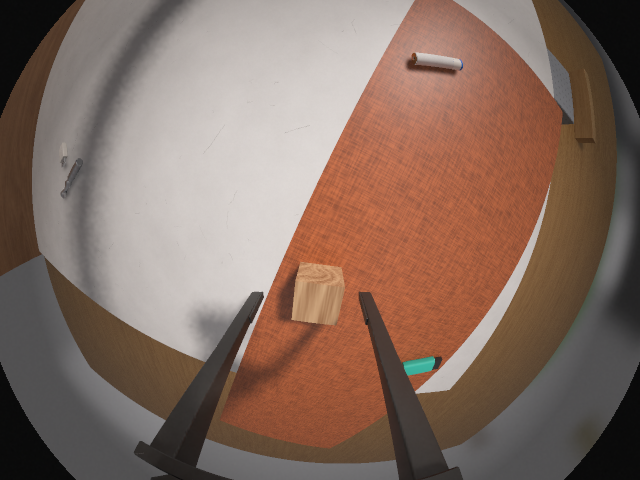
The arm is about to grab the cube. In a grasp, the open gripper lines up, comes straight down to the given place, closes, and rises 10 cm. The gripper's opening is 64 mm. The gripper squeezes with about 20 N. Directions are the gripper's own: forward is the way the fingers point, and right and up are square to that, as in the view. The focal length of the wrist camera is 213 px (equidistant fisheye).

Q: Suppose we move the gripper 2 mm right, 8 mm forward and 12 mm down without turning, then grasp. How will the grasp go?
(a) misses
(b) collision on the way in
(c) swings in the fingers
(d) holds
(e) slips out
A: d

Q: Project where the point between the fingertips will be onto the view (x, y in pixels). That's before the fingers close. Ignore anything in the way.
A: [314, 303]

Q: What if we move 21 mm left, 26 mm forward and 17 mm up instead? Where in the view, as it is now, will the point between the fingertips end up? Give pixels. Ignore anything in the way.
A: [283, 257]

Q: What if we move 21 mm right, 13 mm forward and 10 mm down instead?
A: [340, 298]

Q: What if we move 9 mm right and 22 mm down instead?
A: [324, 321]

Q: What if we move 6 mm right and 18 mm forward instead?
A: [320, 282]
